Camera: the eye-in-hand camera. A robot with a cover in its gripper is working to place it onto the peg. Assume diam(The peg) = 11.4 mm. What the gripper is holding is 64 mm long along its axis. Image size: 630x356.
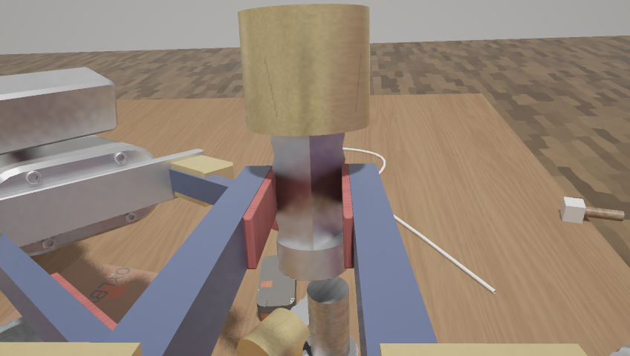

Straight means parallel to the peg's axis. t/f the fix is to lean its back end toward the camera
true
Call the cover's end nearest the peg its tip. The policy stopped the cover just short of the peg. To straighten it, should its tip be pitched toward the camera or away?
Its tip should be pitched away from the camera.
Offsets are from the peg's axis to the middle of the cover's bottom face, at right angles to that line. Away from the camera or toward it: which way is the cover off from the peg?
away
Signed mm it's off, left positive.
3.5 mm
